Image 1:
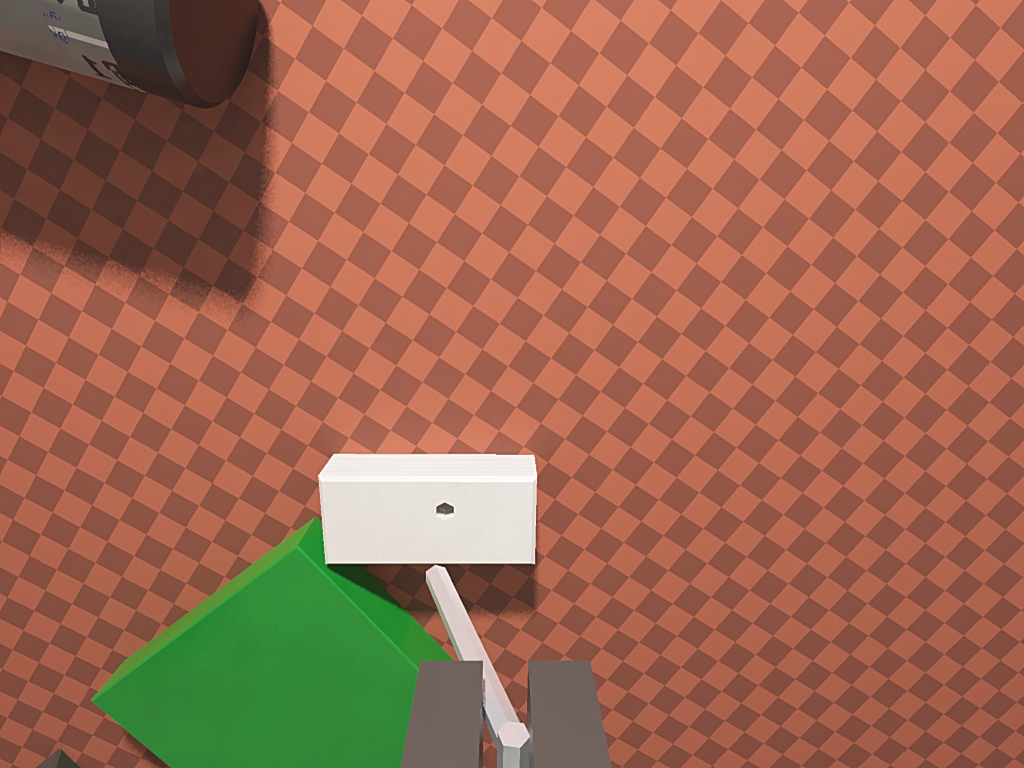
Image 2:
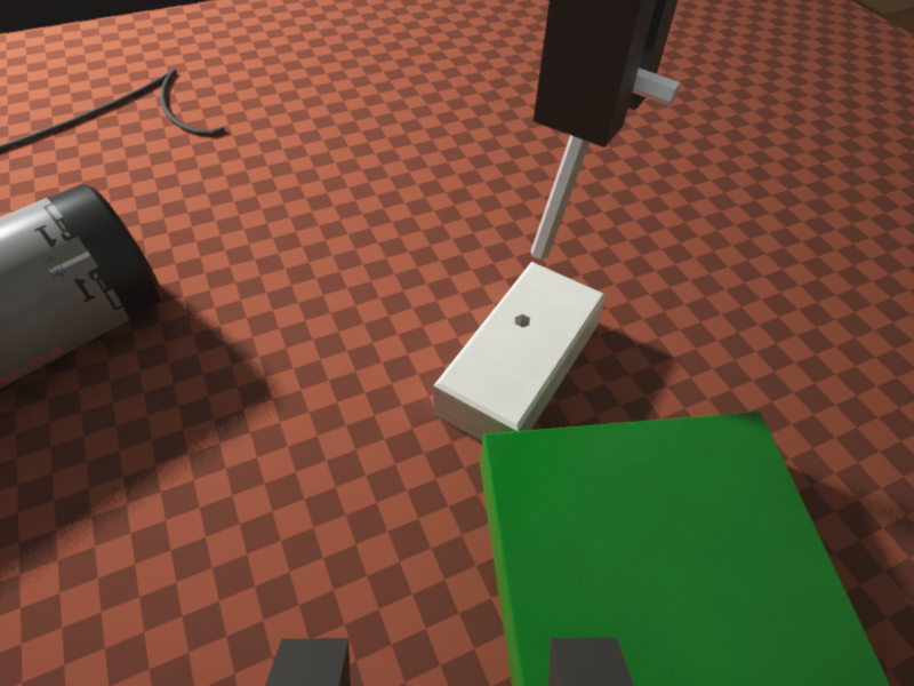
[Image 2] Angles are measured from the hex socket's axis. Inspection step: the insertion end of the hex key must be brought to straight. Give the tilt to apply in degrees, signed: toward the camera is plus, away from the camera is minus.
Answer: -19°
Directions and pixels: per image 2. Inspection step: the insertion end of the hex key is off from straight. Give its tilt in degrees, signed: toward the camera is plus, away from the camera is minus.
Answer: 19°
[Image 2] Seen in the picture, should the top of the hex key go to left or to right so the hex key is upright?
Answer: left
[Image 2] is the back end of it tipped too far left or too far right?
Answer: right
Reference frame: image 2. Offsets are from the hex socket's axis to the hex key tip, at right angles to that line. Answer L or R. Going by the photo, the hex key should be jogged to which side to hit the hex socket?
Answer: L
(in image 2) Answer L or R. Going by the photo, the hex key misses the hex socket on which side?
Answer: R
